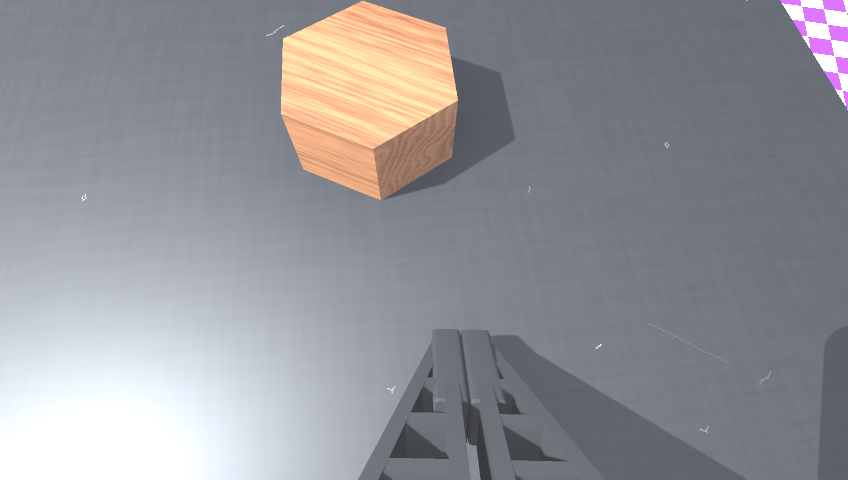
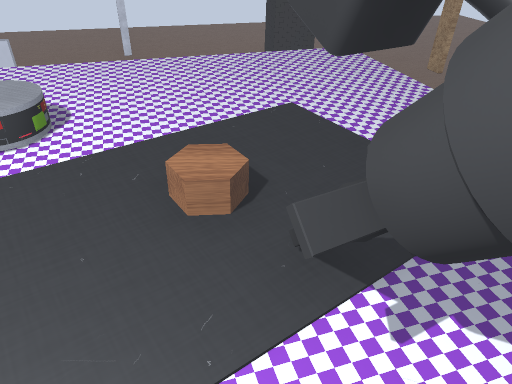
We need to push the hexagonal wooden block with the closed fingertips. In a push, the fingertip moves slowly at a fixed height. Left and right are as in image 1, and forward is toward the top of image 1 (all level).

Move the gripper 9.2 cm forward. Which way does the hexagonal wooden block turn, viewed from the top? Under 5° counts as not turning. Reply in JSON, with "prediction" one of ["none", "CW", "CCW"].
{"prediction": "CCW"}

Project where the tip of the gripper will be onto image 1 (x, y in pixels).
(449, 83)
